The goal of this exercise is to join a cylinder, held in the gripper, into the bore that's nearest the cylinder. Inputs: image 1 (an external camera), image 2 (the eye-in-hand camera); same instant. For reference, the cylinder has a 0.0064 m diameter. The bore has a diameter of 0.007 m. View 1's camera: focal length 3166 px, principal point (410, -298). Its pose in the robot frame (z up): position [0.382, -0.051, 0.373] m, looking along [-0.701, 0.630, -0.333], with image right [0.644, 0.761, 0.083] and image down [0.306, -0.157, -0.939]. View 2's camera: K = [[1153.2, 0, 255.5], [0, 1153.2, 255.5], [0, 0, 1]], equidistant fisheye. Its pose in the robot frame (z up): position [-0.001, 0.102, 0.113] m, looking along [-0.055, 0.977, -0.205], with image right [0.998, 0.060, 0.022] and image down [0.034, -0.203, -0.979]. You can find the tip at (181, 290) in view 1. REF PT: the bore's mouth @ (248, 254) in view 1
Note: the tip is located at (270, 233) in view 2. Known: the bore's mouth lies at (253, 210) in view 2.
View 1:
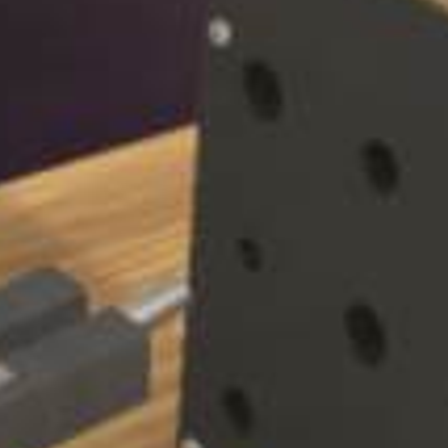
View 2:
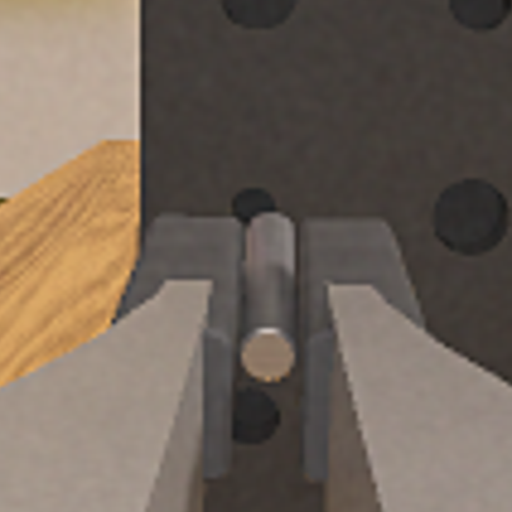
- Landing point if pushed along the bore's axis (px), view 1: (260, 263)
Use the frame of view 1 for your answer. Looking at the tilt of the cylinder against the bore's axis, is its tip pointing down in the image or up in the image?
Up
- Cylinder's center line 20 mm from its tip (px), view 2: (269, 295)
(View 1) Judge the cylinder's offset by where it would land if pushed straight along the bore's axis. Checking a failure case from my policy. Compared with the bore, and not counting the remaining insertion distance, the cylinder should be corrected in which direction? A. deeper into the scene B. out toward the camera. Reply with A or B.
A
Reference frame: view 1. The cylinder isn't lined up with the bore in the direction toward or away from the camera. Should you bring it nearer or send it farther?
Farther
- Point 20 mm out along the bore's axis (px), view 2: (244, 234)
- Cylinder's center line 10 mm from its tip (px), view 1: (137, 316)
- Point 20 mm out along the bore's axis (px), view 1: (160, 284)
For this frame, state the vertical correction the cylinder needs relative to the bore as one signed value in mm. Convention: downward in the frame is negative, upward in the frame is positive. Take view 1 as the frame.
+2.2 mm
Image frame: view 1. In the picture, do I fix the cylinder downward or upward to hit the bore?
Fix it upward in the picture.
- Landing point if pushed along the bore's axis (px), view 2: (276, 211)
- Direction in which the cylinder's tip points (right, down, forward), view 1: [0.73, -0.35, 0.58]
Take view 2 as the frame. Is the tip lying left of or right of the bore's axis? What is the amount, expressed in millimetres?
Right, 3.5 mm
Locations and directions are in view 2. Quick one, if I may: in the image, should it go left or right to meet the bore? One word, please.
left
